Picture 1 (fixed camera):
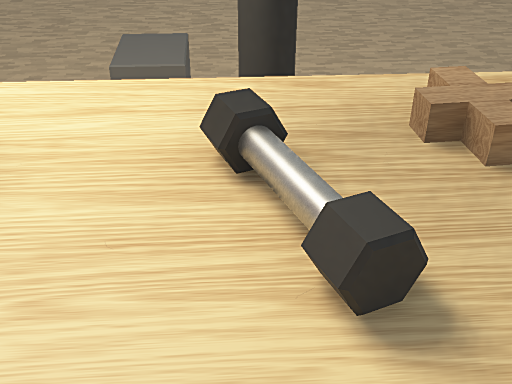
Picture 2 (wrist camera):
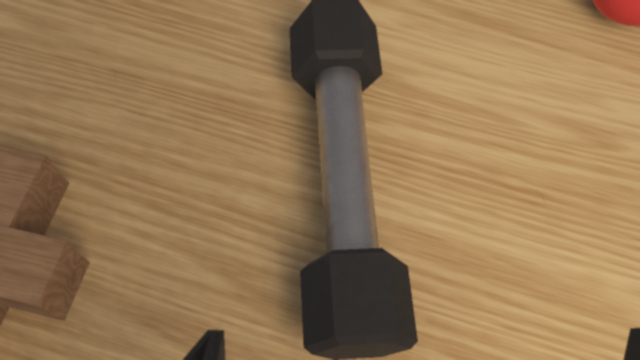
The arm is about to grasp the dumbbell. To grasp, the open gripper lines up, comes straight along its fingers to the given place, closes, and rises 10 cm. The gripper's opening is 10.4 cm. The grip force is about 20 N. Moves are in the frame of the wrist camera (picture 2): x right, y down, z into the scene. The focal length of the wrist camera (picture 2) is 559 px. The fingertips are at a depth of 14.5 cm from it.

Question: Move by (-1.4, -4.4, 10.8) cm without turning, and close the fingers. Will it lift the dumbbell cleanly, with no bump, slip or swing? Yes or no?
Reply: No
